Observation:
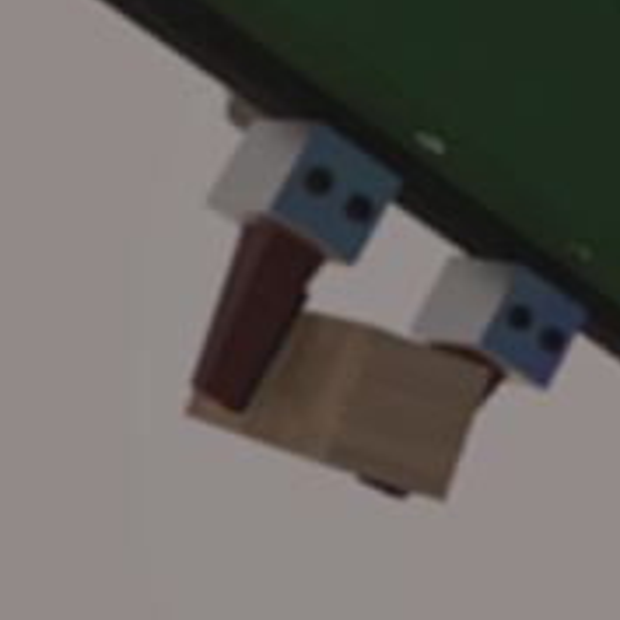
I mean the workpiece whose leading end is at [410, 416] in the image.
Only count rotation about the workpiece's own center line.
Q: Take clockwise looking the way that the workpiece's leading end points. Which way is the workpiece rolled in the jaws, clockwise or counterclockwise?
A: clockwise
